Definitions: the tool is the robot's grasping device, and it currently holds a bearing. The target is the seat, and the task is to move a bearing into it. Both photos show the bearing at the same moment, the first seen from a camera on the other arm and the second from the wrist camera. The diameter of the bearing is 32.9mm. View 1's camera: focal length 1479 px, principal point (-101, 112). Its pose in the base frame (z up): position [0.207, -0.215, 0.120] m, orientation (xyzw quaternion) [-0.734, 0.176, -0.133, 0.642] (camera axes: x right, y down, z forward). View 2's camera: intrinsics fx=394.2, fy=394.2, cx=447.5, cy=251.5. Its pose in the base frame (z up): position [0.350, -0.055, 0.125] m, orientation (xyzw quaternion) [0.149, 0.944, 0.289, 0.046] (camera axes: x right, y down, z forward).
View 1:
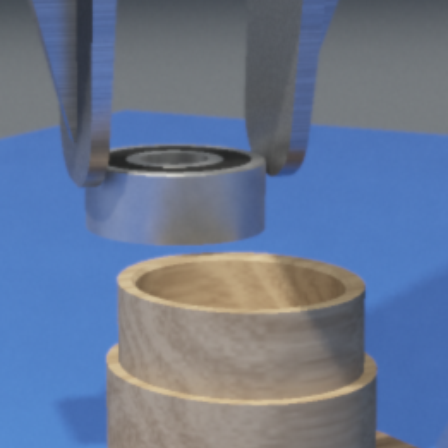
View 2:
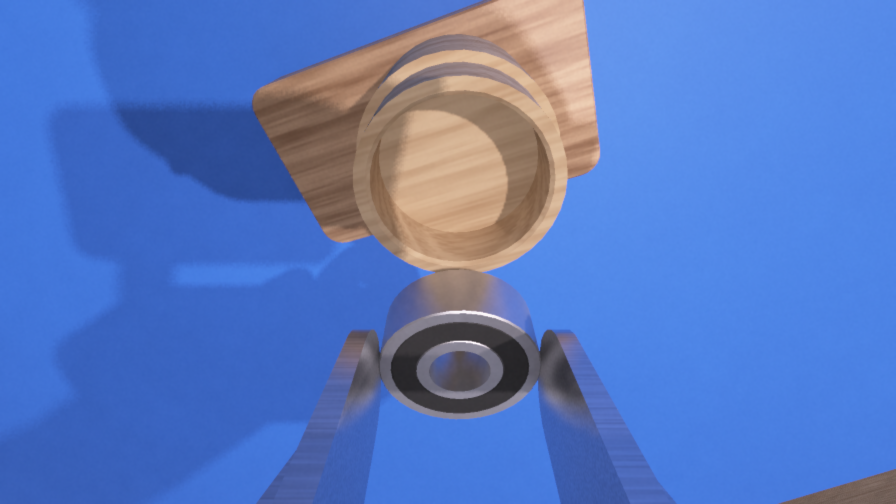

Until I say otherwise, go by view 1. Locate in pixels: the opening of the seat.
(239, 280)

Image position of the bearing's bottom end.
(174, 225)

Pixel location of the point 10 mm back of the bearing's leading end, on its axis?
(174, 172)

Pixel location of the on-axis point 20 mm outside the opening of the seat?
(239, 160)

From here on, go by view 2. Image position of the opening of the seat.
(459, 190)

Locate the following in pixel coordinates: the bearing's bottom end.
(458, 327)

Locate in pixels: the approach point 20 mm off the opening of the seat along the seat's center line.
(463, 249)

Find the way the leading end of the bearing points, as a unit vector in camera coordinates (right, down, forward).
[0.00, -0.56, 0.83]

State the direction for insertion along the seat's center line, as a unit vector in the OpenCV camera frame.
[0.00, -0.56, 0.83]

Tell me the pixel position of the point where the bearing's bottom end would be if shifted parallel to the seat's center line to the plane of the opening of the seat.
(458, 320)

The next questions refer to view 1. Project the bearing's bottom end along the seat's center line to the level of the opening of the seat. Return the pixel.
(174, 236)

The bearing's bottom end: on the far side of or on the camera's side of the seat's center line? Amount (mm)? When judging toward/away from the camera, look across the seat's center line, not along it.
Far side, 31 mm

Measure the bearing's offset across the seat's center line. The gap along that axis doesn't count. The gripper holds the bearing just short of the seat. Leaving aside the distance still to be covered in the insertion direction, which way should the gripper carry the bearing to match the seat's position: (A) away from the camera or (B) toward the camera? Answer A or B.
B

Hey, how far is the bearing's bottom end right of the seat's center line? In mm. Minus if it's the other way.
-11

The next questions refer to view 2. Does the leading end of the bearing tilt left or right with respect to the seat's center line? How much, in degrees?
0°
